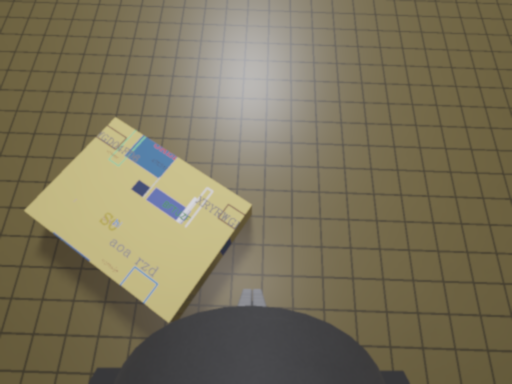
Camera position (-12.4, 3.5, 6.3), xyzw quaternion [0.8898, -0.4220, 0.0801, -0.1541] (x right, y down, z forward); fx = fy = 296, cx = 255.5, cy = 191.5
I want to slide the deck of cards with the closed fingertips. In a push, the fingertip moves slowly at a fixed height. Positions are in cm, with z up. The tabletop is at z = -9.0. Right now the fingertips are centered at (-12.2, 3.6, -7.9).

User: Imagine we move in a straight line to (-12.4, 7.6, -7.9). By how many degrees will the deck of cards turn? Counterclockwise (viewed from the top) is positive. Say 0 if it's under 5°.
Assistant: 0
